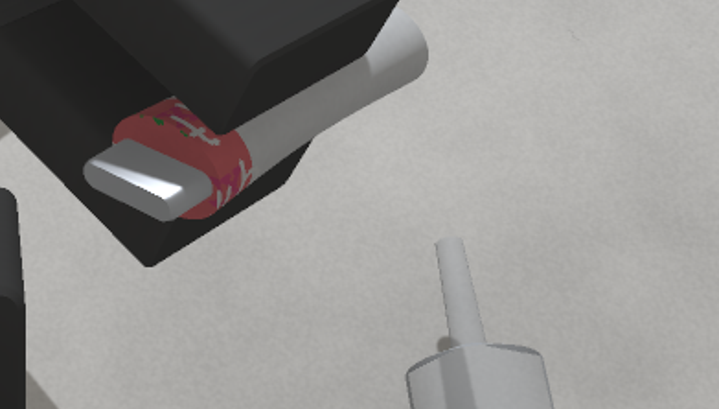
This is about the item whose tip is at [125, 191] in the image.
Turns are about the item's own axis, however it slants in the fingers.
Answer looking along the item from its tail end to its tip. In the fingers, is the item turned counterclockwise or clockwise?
Clockwise

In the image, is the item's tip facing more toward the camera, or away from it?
Toward
